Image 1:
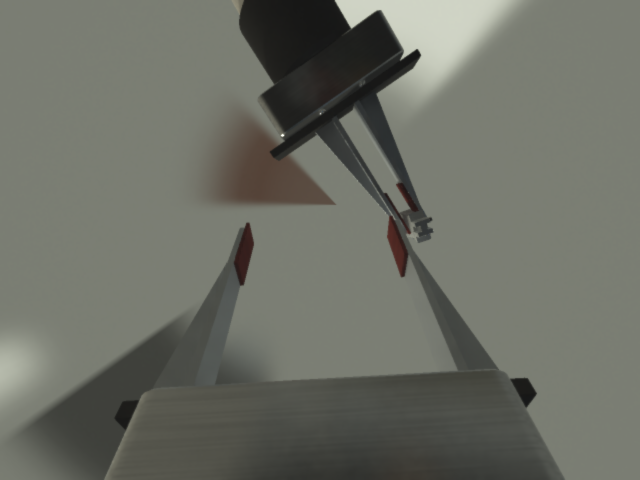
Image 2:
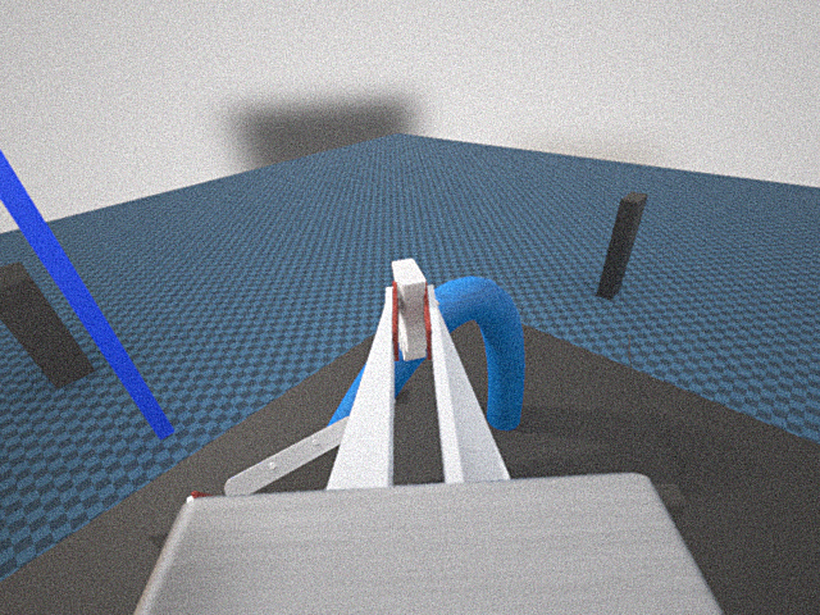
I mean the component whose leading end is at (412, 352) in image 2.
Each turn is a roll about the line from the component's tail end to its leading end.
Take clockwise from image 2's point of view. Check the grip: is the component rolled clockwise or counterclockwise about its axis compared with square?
Counterclockwise

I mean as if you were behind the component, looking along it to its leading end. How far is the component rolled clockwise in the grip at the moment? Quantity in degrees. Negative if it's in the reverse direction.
-13

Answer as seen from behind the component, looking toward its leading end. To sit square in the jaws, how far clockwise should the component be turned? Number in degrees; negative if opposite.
13

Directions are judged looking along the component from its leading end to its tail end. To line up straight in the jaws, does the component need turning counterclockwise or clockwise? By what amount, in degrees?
Counterclockwise, 13°

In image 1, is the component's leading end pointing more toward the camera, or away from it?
Toward
